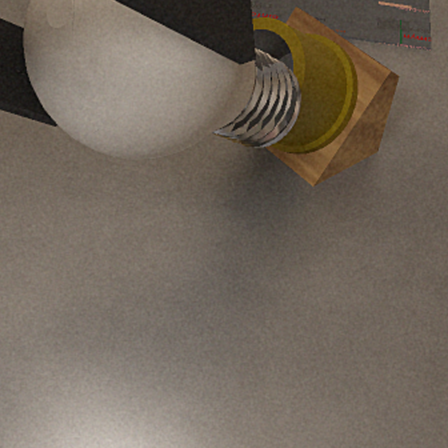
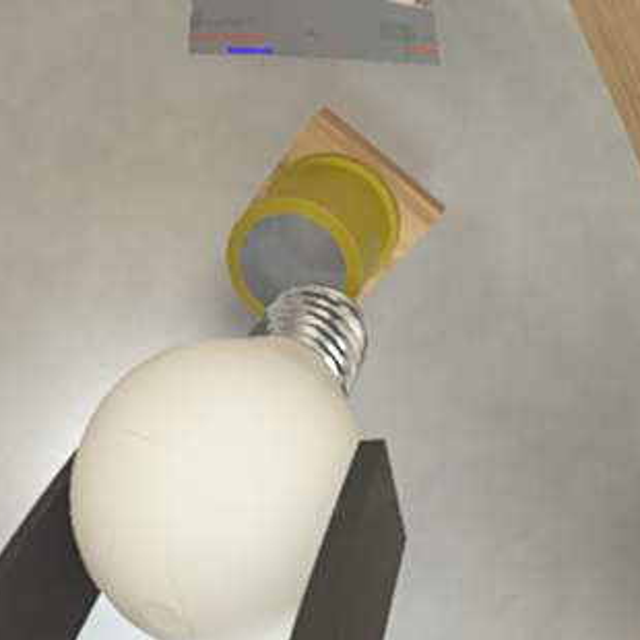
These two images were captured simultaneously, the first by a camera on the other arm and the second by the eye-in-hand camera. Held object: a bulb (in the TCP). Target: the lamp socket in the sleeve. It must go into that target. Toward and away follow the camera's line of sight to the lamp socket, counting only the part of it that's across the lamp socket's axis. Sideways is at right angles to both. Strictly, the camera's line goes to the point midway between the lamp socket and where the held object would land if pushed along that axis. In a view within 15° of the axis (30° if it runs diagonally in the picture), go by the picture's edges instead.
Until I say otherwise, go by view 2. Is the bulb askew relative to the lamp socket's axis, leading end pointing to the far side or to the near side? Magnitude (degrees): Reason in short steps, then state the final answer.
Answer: If it were straight, the bulb would be seen about 36° from end-on
It's seen about 33° from end-on
Its tail end leans 36 - 33 = 3° to the near side, so its leading end points to the far side
Answer: 3 deg to the far side
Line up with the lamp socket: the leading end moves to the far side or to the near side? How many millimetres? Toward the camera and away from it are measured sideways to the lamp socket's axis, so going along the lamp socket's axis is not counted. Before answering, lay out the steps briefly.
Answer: View 2: leading end at (318, 331), lamp socket at (291, 267)
View 1: leading end at (263, 105), lamp socket at (253, 74)
Let g be the gap along the axis, d the offset away from view 2's camera, and s the offset to the right in view 2
s ≈ 14.3 mm
In view 2 it looks 7.3 mm out along the axis: 0.55 g + 0.83 d - 0.07 s = 7.3
In view 1 it looks 6.8 mm across the axis (down is positive): 0.99 d + 0.17 s = 6.8
Solving: g = 8.4 mm, d = 4.4 mm
Answer: 4.4 mm to the near side
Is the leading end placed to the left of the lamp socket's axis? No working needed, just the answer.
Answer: No
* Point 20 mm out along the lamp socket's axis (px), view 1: (215, 59)
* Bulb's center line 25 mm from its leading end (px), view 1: (215, 82)
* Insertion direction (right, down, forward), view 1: [0.58, 0.04, 0.81]
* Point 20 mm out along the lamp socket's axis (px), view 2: (258, 308)
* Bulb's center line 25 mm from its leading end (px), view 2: (283, 390)
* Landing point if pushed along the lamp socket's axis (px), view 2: (329, 314)
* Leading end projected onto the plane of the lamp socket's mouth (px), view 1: (279, 110)
